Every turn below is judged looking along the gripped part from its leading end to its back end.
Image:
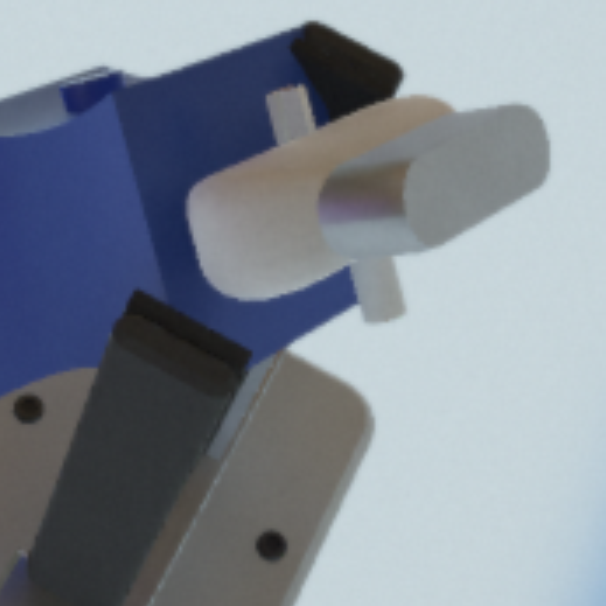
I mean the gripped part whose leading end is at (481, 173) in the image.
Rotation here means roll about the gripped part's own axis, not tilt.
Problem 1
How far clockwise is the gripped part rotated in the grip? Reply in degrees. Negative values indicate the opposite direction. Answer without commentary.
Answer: 27.6
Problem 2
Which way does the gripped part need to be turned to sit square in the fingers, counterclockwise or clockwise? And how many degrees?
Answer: Counterclockwise, 27.6 degrees
